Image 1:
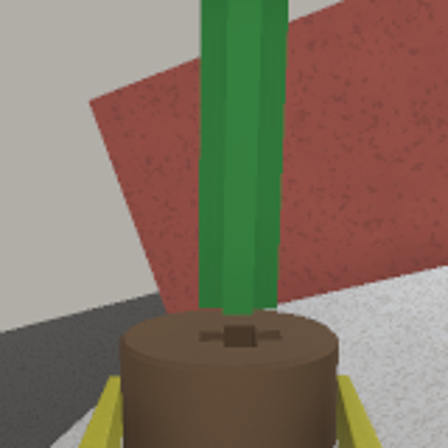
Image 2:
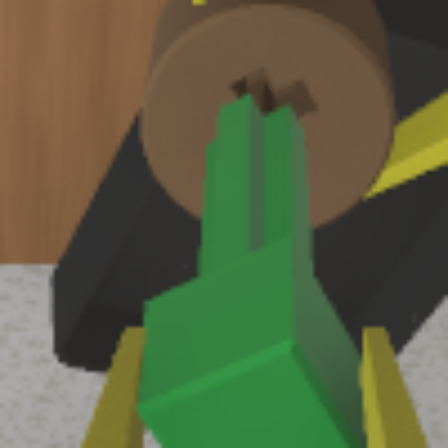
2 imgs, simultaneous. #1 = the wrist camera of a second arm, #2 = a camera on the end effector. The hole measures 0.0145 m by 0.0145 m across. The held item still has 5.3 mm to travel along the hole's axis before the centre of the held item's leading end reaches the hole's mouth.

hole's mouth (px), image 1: (239, 335)
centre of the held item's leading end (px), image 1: (237, 304)
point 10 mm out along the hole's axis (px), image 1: (239, 282)
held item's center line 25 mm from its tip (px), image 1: (240, 165)
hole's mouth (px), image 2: (269, 115)
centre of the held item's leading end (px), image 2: (255, 138)
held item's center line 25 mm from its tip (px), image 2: (255, 213)
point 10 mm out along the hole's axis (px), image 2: (268, 144)
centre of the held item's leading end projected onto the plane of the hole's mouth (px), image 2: (256, 123)
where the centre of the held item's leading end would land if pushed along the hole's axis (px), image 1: (237, 332)
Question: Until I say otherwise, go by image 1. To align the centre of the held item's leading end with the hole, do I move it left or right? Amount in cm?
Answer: 0.03 cm right
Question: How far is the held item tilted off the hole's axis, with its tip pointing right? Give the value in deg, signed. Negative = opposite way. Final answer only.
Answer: -1
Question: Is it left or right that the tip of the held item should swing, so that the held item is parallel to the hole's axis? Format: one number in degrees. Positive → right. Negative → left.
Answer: +1
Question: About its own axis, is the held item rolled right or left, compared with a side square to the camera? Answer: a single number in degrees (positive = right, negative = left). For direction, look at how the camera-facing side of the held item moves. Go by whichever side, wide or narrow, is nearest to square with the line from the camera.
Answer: 0
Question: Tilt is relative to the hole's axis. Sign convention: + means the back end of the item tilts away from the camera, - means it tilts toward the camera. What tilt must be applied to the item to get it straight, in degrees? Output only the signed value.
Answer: +2
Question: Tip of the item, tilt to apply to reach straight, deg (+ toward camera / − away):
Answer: 2°
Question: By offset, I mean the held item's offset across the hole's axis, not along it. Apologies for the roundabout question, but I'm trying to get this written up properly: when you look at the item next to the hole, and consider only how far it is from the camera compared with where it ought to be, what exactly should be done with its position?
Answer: Move it closer to the camera
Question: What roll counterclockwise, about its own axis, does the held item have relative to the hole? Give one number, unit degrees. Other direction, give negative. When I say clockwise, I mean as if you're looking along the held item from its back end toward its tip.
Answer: -1
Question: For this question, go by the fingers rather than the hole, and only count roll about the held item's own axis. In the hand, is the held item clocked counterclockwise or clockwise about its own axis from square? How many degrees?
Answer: 28° counterclockwise
